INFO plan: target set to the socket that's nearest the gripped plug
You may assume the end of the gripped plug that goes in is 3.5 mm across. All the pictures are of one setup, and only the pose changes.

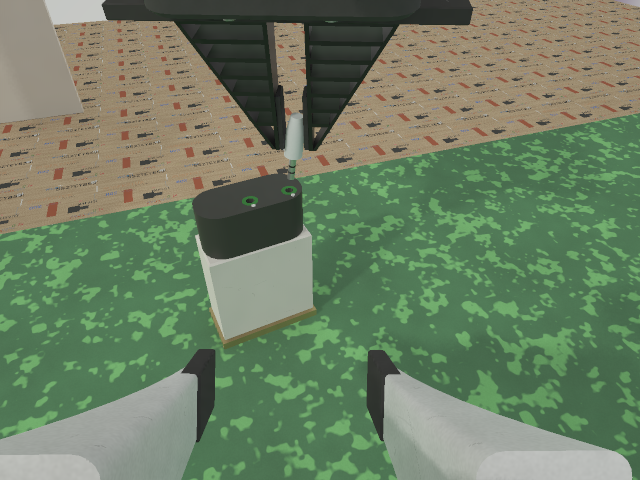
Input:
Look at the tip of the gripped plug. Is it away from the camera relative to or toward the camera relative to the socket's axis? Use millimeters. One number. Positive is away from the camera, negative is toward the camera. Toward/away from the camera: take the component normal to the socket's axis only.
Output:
-0.4
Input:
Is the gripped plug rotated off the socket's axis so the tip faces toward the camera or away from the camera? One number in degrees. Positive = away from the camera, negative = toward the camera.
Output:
5
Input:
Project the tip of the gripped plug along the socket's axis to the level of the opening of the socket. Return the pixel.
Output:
(291, 190)

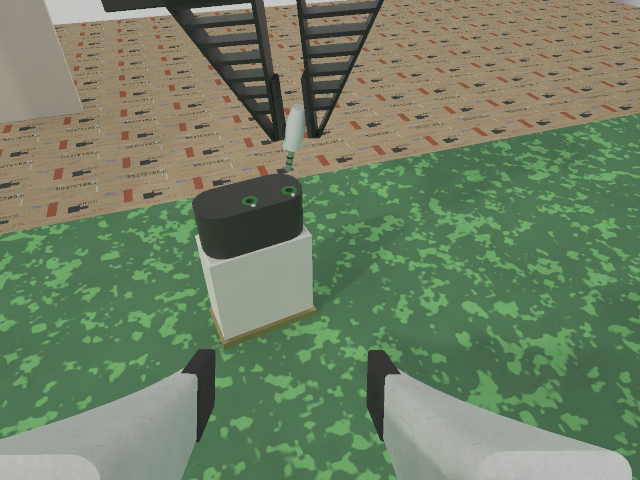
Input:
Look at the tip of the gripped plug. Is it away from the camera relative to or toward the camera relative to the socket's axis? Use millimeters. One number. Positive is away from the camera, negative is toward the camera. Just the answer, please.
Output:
-0.3
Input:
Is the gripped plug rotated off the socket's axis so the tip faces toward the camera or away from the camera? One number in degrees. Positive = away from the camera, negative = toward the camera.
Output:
8
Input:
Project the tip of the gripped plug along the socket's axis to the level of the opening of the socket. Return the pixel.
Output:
(288, 190)

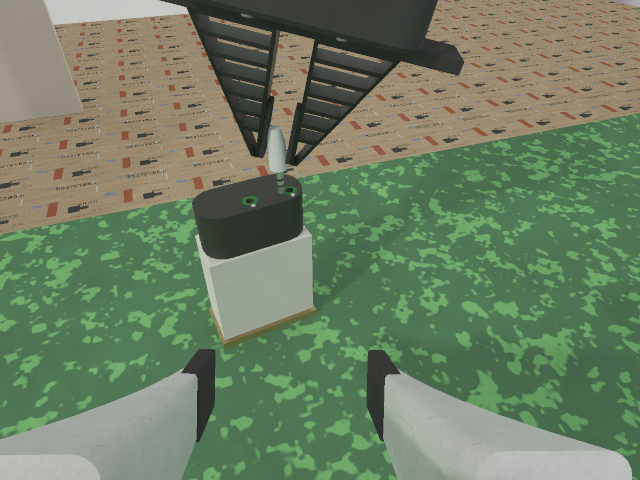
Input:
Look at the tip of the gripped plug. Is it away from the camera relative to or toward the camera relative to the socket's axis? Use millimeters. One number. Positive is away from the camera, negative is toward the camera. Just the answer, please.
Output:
-2.4
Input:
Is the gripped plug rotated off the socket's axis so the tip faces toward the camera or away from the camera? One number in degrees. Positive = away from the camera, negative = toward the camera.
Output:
-2
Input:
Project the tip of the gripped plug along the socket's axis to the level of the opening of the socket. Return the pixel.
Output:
(281, 193)

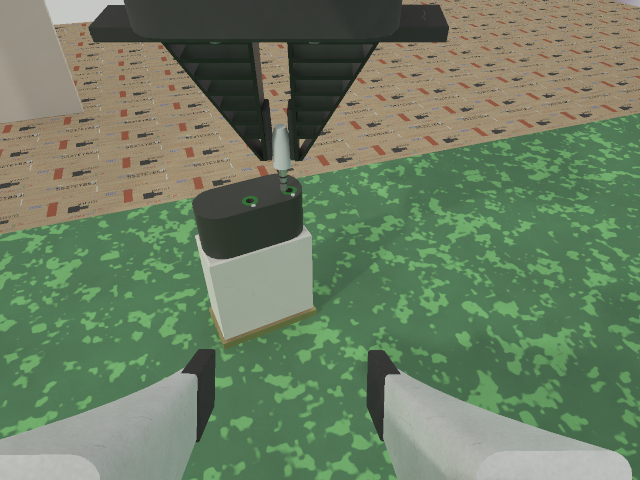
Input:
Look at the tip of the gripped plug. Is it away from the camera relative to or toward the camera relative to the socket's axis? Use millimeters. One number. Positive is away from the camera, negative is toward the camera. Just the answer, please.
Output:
0.4
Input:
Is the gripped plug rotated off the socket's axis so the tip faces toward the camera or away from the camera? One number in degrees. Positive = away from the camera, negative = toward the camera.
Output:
0
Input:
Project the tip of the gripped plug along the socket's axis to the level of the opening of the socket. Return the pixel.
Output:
(283, 190)

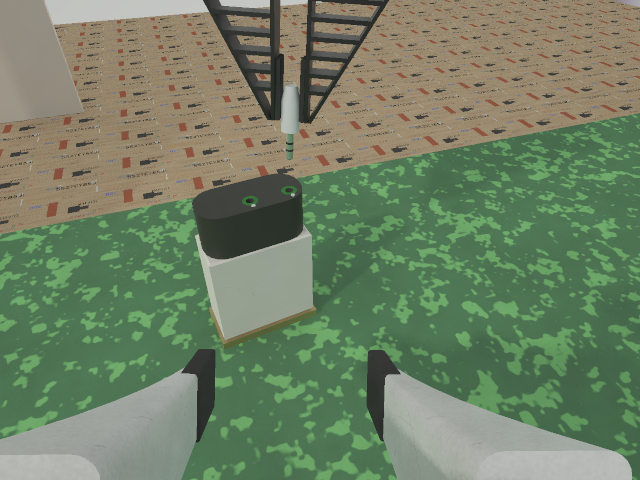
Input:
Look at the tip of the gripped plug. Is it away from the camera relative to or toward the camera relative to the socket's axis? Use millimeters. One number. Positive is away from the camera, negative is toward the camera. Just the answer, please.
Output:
0.9
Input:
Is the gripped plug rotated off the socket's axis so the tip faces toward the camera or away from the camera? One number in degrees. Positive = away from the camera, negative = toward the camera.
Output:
-7
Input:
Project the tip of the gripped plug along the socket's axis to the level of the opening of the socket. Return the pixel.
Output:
(290, 189)

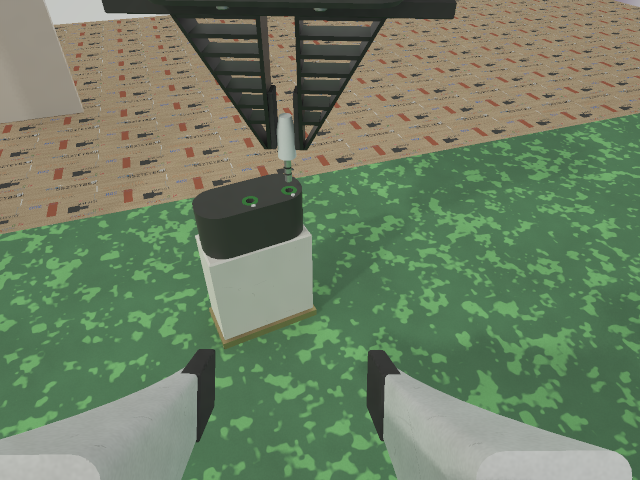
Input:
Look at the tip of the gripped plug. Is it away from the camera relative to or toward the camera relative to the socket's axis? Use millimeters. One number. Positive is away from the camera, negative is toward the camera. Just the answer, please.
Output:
0.0
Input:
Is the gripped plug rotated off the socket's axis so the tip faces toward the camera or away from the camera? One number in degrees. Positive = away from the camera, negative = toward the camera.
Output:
0
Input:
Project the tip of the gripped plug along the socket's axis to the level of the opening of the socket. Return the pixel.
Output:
(289, 190)

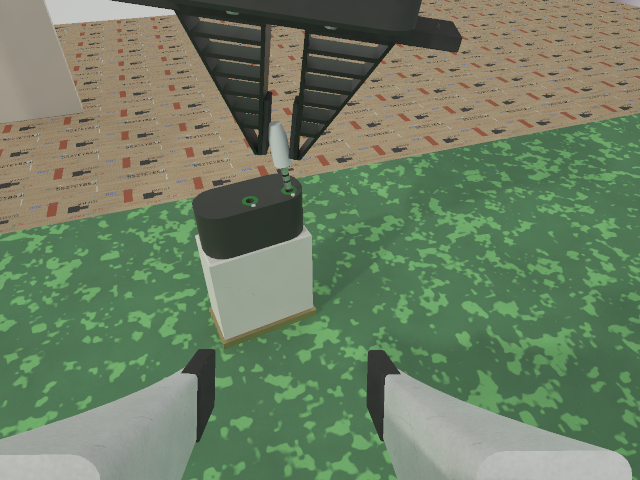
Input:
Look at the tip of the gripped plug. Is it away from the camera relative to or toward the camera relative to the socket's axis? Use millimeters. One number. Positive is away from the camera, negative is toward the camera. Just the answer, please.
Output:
-2.9
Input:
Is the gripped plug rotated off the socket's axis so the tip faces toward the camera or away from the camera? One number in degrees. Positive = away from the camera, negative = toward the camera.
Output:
-1
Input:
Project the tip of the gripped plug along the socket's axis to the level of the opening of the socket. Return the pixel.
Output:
(288, 193)

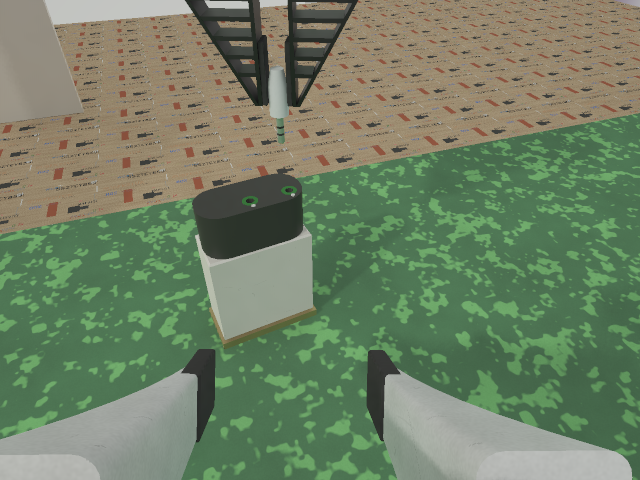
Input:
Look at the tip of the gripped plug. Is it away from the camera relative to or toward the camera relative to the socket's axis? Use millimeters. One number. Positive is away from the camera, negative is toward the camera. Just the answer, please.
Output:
2.7
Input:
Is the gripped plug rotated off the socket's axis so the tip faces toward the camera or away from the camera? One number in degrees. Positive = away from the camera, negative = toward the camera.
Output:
0
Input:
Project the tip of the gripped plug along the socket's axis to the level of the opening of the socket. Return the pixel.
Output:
(284, 187)
